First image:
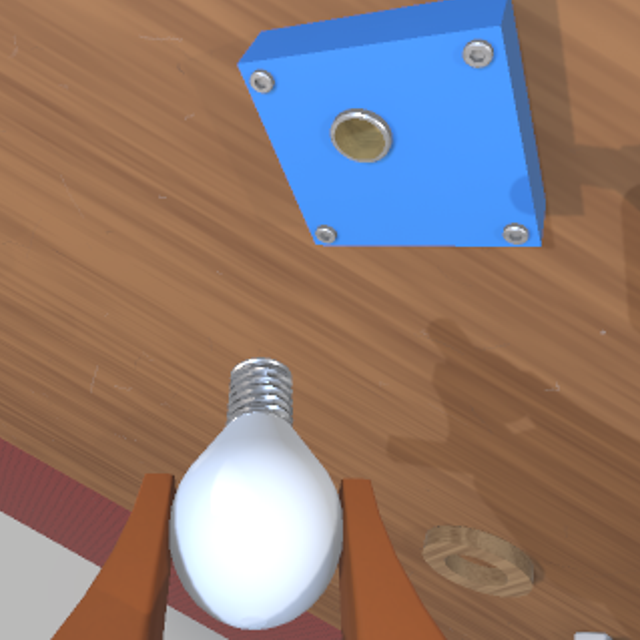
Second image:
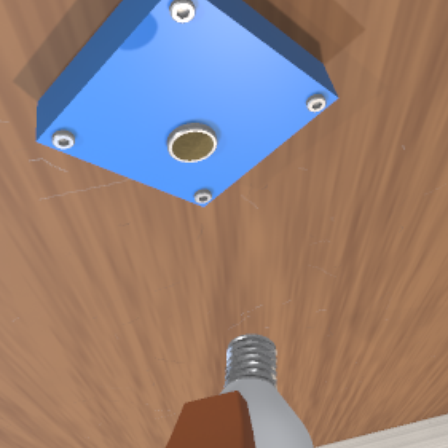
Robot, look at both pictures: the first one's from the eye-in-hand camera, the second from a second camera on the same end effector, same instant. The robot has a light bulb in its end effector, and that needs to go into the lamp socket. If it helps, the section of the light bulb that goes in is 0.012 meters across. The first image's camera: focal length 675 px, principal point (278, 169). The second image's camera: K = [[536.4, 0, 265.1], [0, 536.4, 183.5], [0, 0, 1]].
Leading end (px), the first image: (261, 375)
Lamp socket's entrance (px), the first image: (359, 139)
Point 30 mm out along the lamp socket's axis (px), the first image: (323, 220)
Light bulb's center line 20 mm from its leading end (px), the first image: (258, 477)
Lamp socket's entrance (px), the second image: (192, 146)
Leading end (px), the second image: (251, 348)
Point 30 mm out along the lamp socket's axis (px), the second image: (208, 224)
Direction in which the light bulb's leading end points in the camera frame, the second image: [0.01, -0.59, 0.80]
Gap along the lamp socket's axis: 68.1 mm
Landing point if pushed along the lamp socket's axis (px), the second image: (205, 141)
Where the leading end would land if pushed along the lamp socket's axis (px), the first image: (357, 152)
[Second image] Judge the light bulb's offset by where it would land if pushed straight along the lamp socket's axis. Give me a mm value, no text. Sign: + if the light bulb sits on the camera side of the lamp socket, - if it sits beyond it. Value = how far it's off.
1.4
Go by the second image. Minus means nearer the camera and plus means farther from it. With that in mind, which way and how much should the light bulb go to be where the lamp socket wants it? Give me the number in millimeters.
+1.4 mm
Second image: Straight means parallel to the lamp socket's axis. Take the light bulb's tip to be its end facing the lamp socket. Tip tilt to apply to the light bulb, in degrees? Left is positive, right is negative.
+12.4°
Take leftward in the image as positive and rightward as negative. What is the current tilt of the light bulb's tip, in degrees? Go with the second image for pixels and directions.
-12.4°
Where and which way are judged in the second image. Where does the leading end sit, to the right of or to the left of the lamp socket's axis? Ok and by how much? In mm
Right, 4.2 mm
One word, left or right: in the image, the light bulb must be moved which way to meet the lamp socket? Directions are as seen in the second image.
left
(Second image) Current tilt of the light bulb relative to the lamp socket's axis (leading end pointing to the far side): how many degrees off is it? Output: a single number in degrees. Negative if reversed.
16.9
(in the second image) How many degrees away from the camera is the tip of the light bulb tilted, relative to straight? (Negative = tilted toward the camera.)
16.9°
